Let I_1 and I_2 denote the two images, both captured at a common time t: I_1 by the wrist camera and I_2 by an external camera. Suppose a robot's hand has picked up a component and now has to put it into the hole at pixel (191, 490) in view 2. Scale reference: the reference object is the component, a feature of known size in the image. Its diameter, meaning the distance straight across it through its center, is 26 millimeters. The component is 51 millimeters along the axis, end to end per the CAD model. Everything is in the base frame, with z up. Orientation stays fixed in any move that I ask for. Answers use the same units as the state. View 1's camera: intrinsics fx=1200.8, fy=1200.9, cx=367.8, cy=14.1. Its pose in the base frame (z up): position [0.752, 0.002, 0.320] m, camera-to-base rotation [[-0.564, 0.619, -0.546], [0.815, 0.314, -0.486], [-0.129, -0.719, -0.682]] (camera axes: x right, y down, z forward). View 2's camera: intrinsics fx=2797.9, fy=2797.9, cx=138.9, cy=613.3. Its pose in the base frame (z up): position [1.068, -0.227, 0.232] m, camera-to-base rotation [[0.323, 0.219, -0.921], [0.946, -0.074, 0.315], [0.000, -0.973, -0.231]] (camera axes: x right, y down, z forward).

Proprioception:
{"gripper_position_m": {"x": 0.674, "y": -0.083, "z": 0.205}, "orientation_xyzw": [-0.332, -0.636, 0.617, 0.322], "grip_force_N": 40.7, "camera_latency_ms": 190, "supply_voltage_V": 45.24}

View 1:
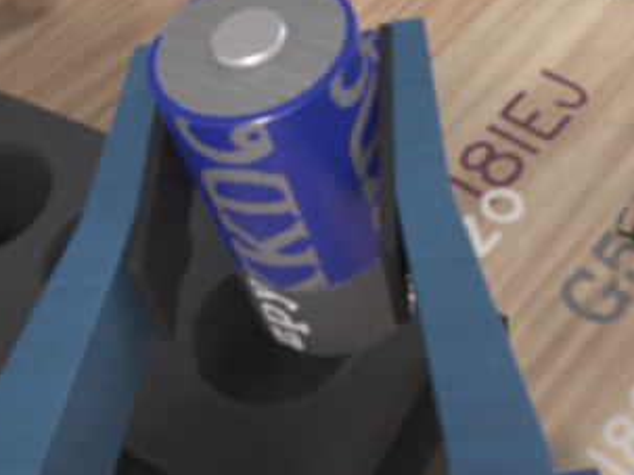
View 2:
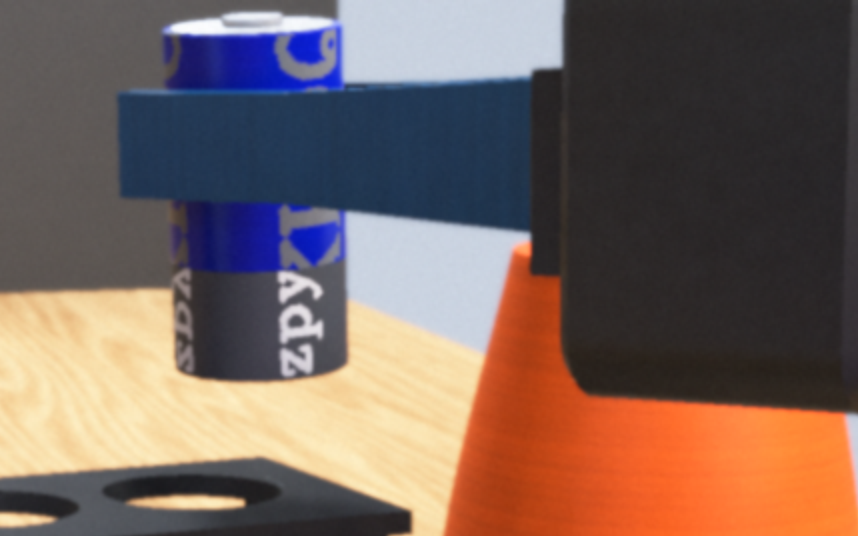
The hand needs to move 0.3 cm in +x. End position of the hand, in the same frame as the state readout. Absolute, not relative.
{"x": 0.677, "y": -0.083, "z": 0.205}
